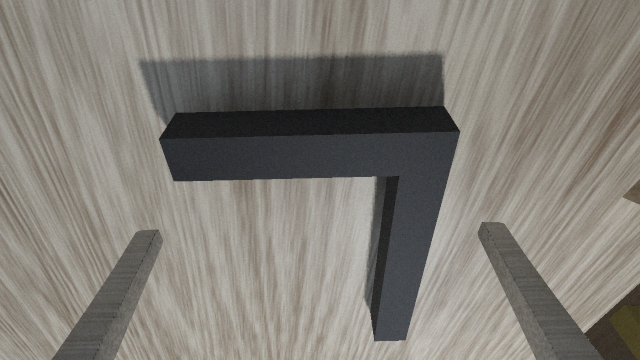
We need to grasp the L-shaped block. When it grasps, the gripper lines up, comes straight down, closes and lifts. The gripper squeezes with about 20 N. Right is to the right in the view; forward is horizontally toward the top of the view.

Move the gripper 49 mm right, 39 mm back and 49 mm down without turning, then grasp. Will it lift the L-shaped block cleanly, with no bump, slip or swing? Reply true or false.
true

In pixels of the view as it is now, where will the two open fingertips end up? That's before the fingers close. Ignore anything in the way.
(314, 214) and (519, 209)
